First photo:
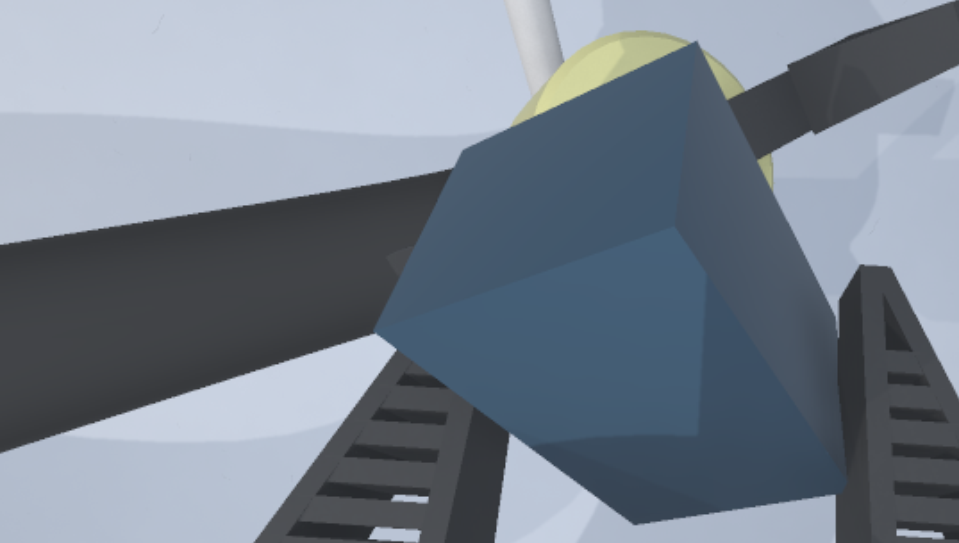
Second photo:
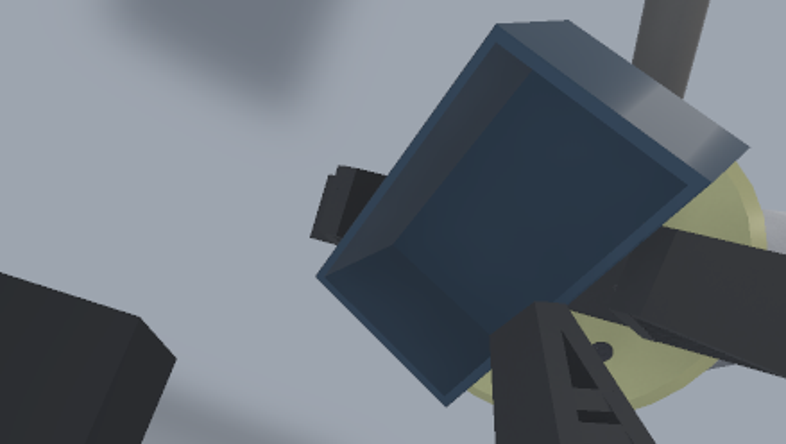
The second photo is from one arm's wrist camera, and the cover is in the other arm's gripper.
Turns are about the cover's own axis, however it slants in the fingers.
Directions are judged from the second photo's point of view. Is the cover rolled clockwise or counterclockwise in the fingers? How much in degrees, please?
28.8 deg clockwise
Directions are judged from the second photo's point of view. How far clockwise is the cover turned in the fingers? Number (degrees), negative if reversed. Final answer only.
28.8
